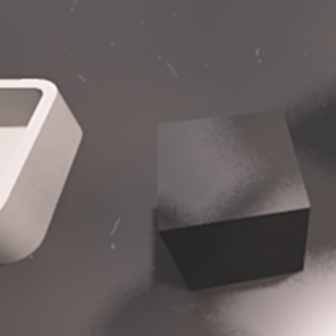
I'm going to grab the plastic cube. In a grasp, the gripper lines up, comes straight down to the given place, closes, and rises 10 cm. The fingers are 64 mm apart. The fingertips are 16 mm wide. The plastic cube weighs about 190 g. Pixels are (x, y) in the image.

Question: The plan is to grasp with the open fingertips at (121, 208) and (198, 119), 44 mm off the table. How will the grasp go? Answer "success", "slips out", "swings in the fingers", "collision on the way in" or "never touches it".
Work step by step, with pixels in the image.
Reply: Way in: clear.
The fingers overlap it by 15 mm from their tips.
They meet a corner or a slope.
That's too steep for friction to hold.
Answer: slips out
